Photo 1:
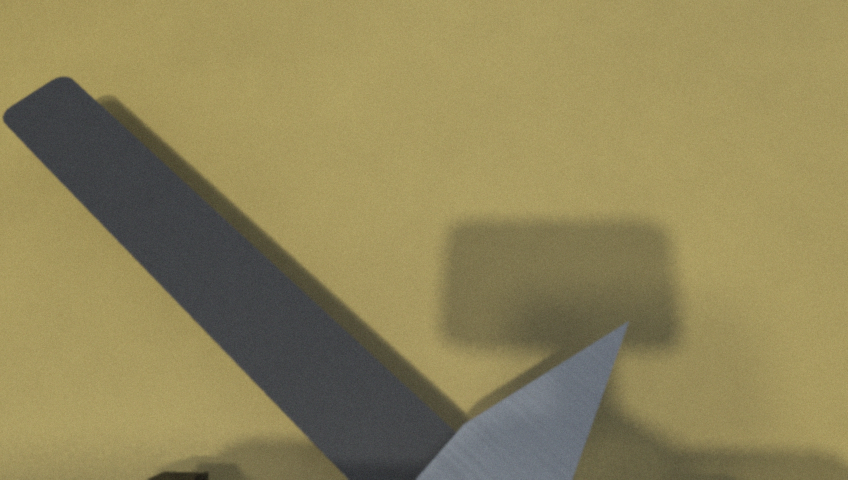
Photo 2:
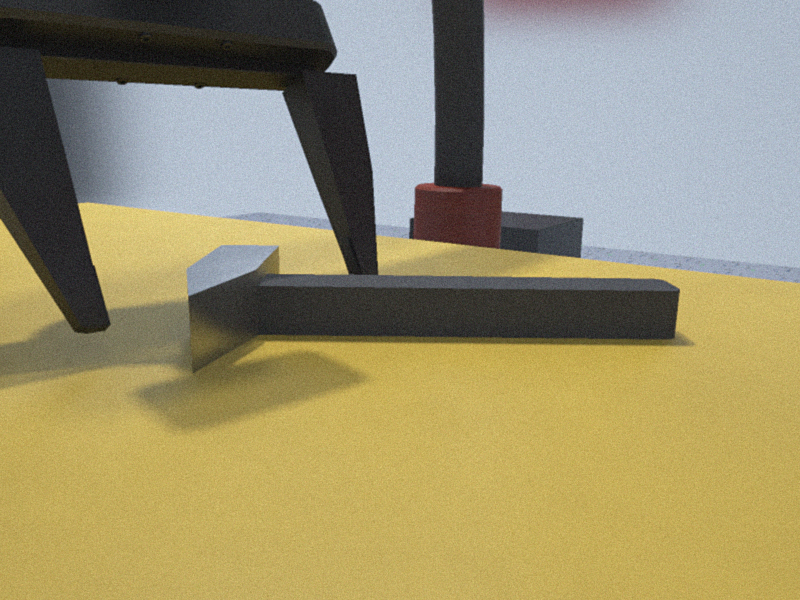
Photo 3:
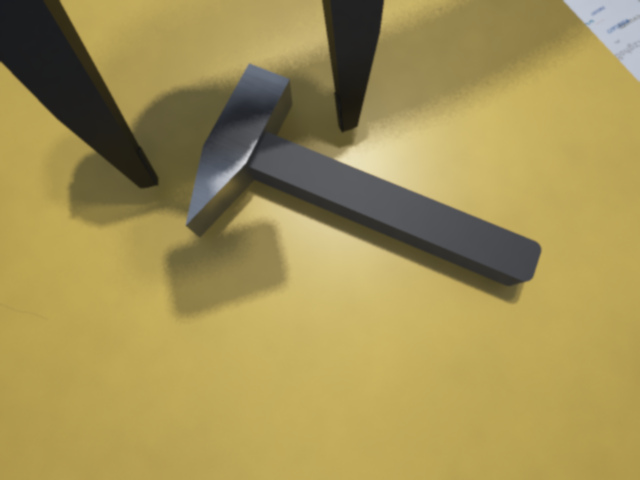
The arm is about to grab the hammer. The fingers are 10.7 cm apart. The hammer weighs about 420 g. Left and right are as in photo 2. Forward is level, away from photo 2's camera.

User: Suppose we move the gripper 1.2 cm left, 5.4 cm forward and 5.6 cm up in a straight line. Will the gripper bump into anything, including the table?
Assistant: No.
